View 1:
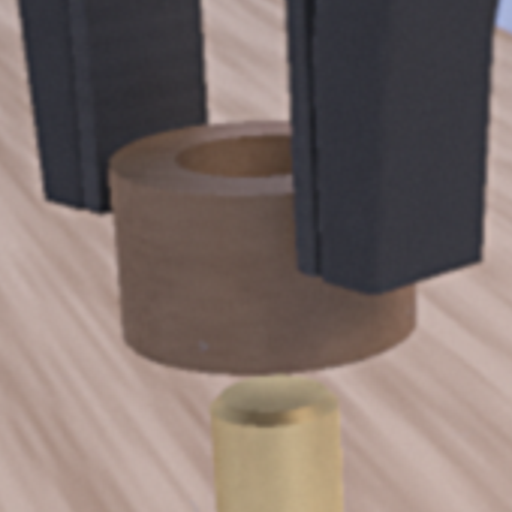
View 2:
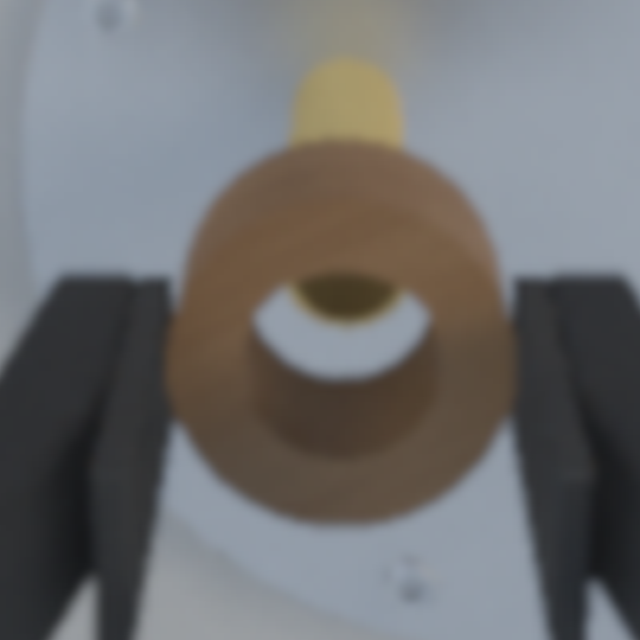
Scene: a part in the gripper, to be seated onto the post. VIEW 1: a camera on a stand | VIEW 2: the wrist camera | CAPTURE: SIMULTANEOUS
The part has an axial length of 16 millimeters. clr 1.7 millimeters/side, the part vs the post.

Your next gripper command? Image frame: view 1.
It's lined up and straight, so guide it straight on.
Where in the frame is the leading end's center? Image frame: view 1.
(270, 327)
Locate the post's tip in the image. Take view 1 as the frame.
(273, 393)
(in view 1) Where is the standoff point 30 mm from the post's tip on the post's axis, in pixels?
(256, 67)
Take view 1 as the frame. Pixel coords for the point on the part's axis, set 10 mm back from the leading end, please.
(264, 220)
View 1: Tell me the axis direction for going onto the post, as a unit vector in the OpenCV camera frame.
[0.02, 0.94, 0.35]
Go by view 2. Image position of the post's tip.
(347, 268)
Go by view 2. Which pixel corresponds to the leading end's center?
(341, 289)
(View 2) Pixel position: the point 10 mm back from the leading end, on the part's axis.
(341, 336)
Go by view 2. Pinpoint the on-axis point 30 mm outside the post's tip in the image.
(348, 416)
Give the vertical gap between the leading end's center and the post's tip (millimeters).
6.1
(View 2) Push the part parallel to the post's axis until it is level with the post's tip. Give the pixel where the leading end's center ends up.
(341, 264)
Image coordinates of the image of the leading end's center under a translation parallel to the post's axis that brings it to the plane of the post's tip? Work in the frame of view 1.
(273, 391)
